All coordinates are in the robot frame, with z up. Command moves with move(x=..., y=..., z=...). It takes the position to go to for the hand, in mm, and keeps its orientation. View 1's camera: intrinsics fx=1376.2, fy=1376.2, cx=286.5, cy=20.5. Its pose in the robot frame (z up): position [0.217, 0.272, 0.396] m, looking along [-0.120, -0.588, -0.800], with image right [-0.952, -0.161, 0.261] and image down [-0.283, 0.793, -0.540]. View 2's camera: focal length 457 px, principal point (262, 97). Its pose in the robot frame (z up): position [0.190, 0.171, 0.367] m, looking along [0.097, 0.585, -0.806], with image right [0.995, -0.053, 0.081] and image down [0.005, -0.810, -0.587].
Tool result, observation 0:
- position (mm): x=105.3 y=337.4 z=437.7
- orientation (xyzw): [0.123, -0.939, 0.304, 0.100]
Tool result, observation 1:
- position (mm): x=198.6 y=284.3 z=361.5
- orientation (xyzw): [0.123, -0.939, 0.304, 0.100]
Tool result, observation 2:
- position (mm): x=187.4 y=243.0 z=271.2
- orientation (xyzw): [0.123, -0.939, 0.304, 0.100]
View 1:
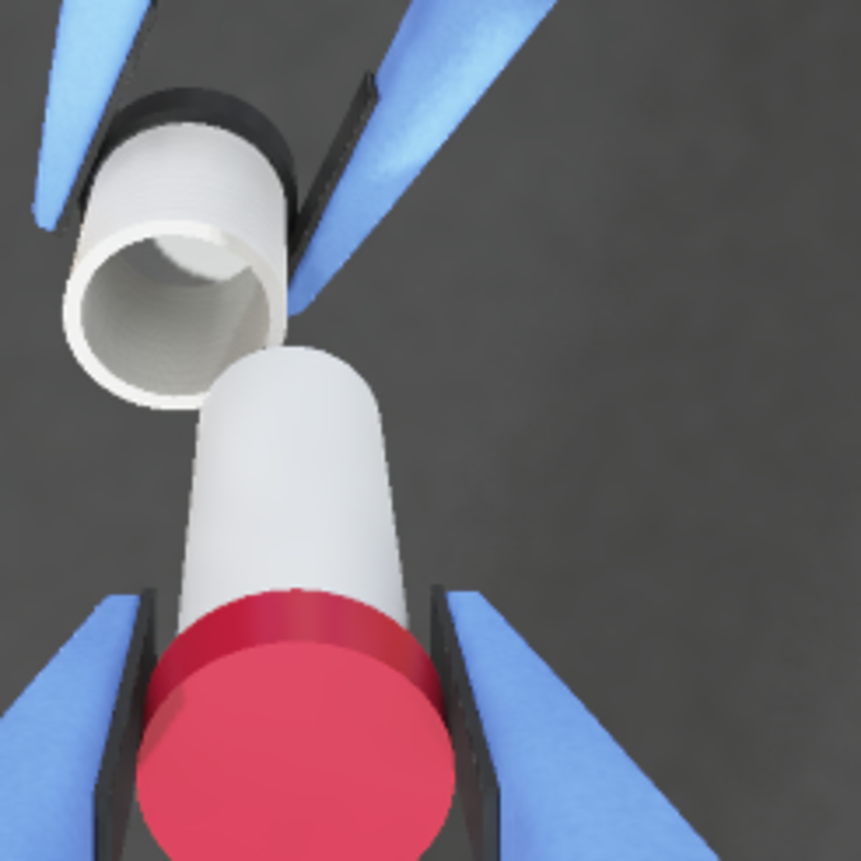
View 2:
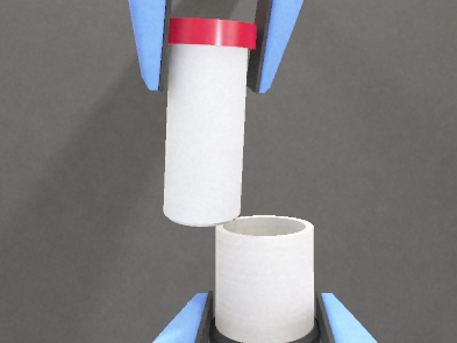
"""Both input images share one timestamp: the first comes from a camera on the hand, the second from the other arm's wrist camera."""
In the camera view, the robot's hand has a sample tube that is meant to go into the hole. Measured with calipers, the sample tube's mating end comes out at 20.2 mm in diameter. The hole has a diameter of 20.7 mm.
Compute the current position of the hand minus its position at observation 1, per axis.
x=-11.2 y=-41.3 z=-90.3
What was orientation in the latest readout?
[0.123, -0.939, 0.304, 0.100]
